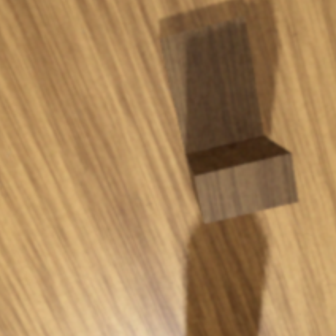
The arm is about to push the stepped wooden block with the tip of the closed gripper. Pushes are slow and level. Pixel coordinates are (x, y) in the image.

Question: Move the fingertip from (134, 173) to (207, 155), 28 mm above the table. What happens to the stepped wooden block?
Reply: It slides along with almost no turn.
